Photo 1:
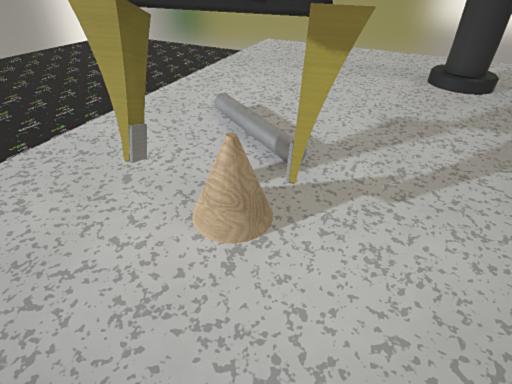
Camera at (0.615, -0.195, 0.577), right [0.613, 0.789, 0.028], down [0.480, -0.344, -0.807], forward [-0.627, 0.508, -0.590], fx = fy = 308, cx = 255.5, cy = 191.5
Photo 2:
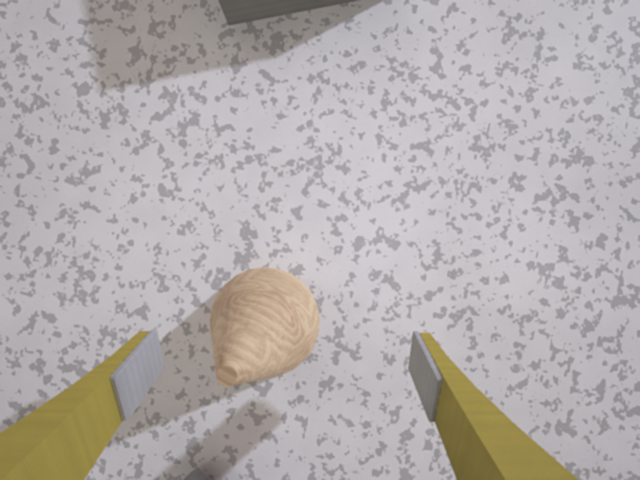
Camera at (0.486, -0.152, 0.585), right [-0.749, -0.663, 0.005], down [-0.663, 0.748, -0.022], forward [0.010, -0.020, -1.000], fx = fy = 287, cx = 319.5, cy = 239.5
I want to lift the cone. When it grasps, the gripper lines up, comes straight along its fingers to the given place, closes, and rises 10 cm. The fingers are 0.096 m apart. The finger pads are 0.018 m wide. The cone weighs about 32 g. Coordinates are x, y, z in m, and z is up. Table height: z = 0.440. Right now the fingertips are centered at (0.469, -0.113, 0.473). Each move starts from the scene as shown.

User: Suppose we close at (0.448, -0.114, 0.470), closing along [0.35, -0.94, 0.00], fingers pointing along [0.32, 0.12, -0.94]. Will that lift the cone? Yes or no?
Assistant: No

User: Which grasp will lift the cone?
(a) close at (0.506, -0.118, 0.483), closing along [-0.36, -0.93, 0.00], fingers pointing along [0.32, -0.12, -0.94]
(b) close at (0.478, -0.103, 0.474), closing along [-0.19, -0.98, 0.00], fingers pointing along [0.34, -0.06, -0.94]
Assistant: (b)

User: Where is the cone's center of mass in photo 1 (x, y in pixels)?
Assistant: (232, 194)

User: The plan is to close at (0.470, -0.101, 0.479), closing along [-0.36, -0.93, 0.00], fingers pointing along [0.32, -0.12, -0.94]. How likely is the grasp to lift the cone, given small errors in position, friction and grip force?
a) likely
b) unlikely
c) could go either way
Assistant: c

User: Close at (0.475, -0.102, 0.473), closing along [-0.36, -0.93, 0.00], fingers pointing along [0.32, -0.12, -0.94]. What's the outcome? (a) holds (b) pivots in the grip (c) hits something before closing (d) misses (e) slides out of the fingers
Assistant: a

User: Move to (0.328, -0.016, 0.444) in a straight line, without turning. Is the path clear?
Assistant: No

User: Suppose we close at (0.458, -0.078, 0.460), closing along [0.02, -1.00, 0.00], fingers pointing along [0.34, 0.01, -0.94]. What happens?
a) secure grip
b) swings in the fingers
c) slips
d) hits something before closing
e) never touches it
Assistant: d

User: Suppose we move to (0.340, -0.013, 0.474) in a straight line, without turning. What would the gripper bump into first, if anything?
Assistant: Nothing
